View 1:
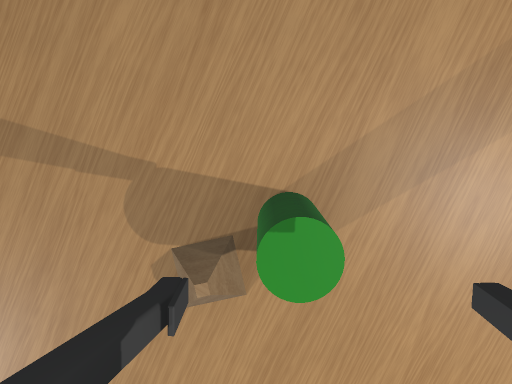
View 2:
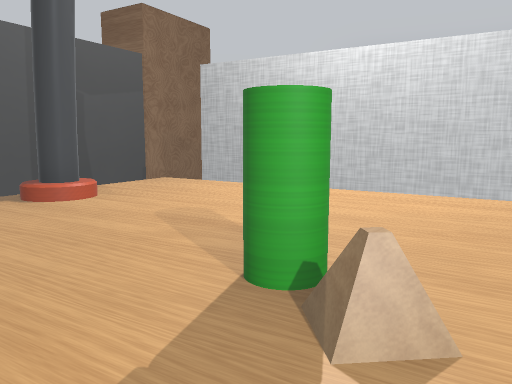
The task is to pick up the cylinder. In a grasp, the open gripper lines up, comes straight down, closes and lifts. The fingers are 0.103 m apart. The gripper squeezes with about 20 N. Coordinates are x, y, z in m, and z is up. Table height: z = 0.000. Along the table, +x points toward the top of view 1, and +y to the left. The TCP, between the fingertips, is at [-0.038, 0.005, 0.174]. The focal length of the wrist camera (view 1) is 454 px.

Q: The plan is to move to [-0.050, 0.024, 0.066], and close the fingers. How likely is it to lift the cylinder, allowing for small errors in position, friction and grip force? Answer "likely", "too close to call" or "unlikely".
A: likely

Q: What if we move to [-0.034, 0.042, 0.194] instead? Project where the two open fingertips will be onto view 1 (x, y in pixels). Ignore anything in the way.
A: [61, 300] and [382, 305]

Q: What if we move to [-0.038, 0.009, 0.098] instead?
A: [202, 241] and [396, 244]

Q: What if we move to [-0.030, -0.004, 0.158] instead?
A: [217, 257] and [477, 261]

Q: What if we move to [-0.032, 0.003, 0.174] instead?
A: [193, 275] and [477, 280]

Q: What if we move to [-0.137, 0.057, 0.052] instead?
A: [141, 372] and [297, 374]

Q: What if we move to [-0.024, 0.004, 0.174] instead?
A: [188, 255] and [475, 259]
